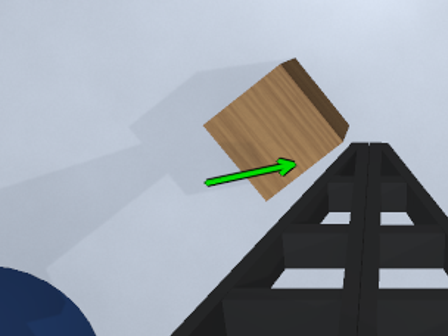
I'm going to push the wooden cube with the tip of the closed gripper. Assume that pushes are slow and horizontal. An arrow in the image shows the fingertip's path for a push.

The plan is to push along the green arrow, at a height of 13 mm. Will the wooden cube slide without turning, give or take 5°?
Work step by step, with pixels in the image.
The push goes from (207, 182) to (292, 164).
In the image, it goes mostly right.
The center of mass is at (281, 125).
The push's line passes below the center of mass.
Pushing right, below the center of mass, turns it counterclockwise.
Answer: No
